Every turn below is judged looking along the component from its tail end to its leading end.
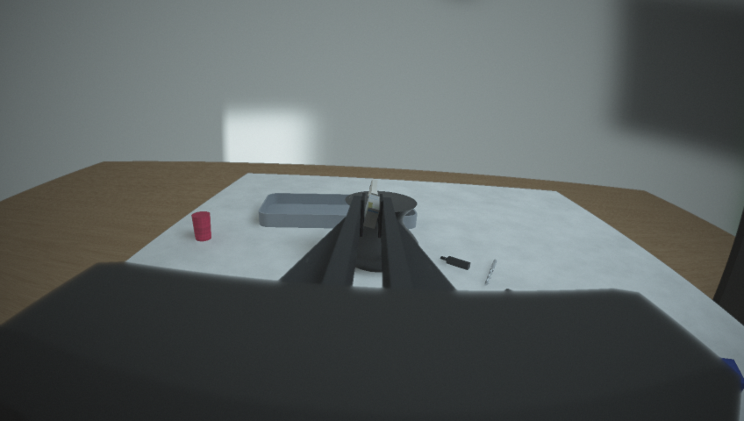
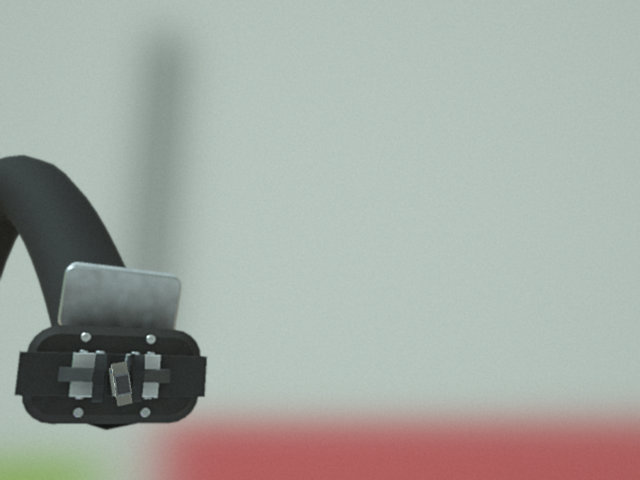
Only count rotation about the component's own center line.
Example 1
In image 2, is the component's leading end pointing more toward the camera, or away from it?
toward
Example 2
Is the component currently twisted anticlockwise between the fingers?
no
